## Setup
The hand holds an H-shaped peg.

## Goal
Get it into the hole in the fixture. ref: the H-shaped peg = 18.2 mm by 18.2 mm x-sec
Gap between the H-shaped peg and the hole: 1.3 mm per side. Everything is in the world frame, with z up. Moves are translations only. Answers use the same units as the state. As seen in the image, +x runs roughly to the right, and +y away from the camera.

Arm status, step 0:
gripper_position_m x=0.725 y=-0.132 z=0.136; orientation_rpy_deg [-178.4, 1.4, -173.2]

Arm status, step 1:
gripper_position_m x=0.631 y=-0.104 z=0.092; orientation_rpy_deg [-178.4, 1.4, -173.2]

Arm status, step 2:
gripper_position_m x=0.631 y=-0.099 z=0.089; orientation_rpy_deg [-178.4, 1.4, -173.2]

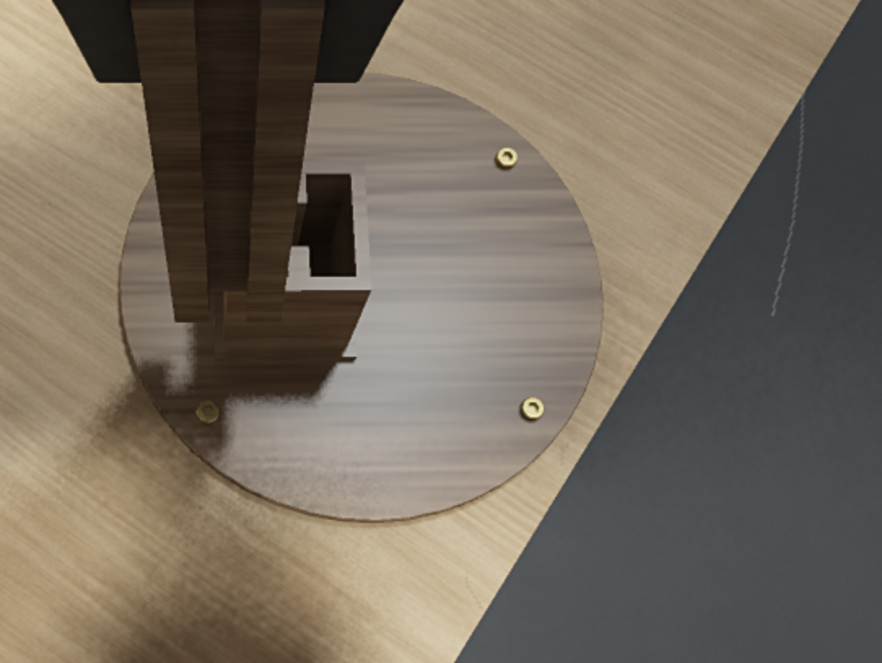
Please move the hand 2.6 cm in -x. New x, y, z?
x=0.605 y=-0.099 z=0.089
